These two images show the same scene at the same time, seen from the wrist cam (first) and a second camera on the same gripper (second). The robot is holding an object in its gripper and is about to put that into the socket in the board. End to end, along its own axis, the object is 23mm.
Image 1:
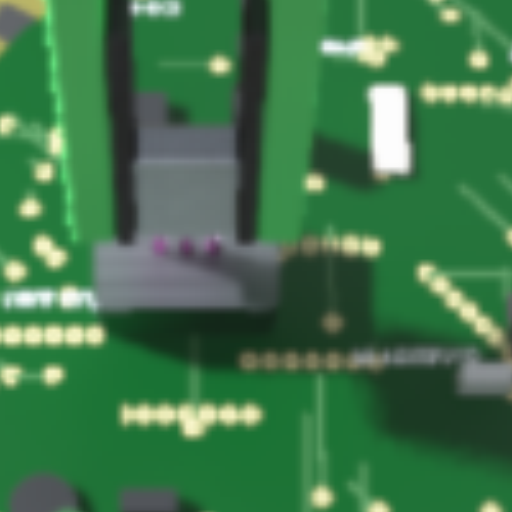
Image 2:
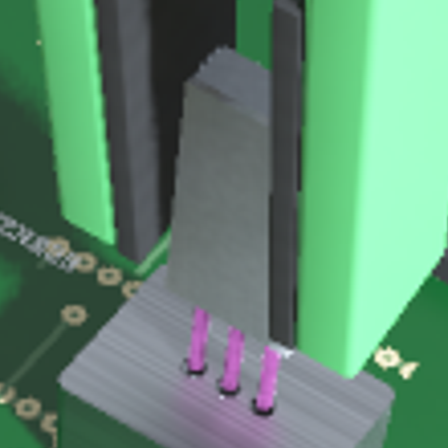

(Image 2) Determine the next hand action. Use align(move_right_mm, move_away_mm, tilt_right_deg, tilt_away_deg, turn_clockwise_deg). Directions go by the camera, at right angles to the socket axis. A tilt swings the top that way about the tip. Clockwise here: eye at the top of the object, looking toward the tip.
align(-0.1, -0.2, 0, 0, 0)

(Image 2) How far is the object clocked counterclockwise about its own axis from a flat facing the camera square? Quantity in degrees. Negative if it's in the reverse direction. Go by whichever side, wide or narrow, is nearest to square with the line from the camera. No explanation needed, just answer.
-26

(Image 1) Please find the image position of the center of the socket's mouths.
(186, 247)

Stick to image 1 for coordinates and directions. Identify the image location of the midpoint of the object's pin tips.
(186, 248)

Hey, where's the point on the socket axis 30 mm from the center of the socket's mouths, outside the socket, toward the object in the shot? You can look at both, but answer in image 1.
(186, 108)

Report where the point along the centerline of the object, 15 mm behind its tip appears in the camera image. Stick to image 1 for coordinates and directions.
(186, 185)

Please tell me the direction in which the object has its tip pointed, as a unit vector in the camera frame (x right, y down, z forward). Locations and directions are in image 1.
[0.00, 0.13, 0.99]

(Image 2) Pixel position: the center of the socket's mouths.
(228, 387)

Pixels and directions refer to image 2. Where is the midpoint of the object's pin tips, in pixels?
(230, 383)

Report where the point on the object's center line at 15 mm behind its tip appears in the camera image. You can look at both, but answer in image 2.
(254, 209)

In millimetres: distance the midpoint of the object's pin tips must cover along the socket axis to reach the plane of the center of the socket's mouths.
0.2 mm

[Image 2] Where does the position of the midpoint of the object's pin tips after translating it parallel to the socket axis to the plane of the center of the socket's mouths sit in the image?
(229, 385)

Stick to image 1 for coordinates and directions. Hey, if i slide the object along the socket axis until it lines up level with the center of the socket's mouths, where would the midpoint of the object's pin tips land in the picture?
(186, 249)
